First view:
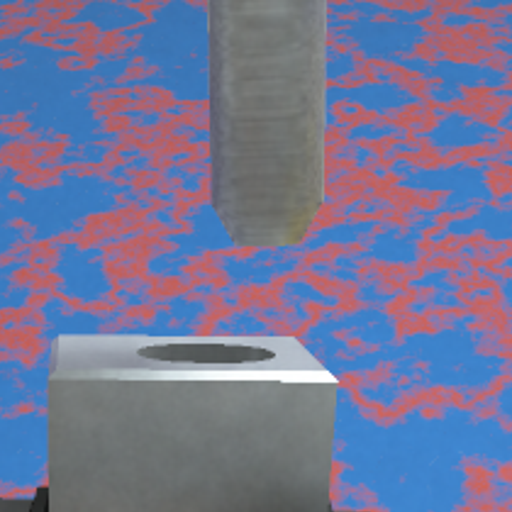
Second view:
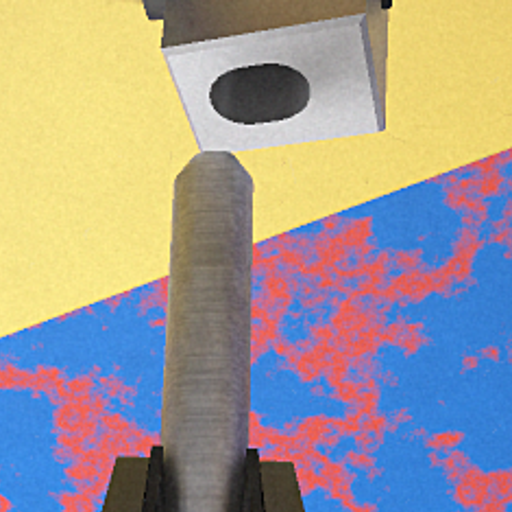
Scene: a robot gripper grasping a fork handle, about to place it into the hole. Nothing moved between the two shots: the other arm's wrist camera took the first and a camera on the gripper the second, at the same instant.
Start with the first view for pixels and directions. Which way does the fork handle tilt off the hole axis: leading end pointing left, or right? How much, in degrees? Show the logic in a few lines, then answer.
Leading end at [267, 242]
20 mm back along its center line: [266, 29]
If it were straight, that would be at [278, 29]
The difference has a component of 12.2 px left
At about 10.44 px/mm, that's 12.2 / 10.44 = 1.2 mm
Its rear end leans asin(1.2 / 20) = 3° that way, so its leading end points right
=> Right, 3 degrees
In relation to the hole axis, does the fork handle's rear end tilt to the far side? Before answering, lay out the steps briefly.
If it were straight, the fork handle would be seen about 85° from end-on
It's seen about 82° from end-on
Its rear end leans 85 - 82 = 3° to the near side, so its leading end points to the far side
=> No
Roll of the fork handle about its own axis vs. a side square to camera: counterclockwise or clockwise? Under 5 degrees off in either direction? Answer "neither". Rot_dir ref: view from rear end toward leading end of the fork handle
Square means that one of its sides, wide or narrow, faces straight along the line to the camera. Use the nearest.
neither
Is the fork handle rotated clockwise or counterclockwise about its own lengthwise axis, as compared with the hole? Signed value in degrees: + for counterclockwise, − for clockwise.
-10
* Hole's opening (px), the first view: [205, 353]
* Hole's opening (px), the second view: [259, 95]
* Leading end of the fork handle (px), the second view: [213, 163]
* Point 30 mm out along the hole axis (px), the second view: [245, 271]
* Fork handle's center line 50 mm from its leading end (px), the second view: [203, 475]
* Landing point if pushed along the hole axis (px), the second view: [219, 100]
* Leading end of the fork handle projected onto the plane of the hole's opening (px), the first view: [261, 353]
